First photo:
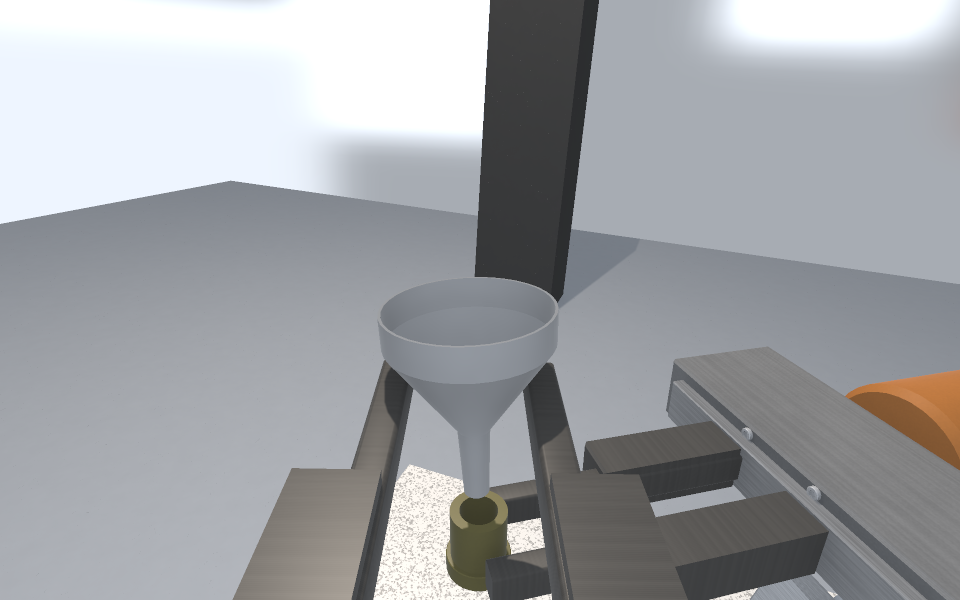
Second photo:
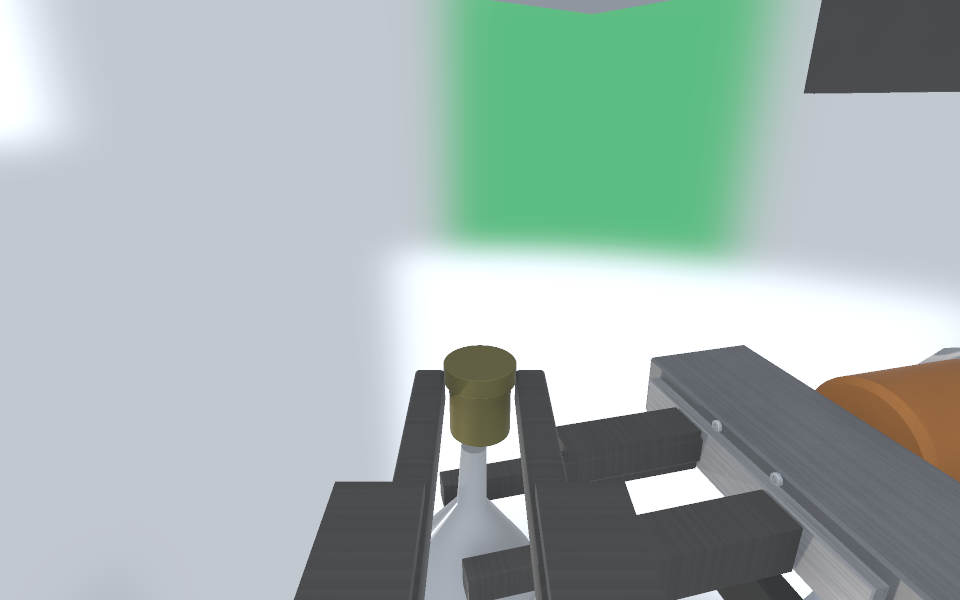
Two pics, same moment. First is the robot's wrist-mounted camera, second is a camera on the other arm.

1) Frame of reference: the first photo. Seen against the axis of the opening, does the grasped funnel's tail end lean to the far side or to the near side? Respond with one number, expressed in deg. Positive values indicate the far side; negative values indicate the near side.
+2
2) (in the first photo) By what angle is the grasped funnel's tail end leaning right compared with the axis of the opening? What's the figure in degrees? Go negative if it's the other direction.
-2
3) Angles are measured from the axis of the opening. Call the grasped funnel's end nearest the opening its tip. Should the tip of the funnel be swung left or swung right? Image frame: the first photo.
It should be swung left.
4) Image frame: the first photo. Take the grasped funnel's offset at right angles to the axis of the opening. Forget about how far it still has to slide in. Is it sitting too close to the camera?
No
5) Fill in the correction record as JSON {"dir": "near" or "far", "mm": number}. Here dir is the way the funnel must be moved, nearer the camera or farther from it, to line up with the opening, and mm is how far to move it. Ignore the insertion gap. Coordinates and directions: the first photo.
{"dir": "near", "mm": 2}
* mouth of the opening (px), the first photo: [478, 509]
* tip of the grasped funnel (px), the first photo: [476, 489]
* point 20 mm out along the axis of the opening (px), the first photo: [479, 460]
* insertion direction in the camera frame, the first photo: [-0.01, 0.92, 0.39]
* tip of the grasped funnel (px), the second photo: [473, 445]
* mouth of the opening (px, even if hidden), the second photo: [480, 427]
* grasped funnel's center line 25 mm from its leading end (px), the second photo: [471, 503]
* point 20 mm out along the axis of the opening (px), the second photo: [480, 478]
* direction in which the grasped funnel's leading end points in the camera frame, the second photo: [0.04, -0.91, -0.42]
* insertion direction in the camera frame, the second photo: [0.00, -0.92, -0.39]
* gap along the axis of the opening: 0.7 cm
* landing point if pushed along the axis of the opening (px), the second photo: [473, 427]
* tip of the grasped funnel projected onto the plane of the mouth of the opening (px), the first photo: [476, 505]
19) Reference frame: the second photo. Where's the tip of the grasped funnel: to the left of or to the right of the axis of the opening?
left
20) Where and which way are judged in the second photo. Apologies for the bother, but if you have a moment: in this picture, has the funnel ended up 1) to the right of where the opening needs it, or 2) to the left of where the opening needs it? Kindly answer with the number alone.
2
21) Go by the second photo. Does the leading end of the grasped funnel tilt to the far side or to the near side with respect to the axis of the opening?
near side
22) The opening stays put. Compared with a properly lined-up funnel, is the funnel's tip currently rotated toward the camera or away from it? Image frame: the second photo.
The tip is rotated 2° toward the camera.
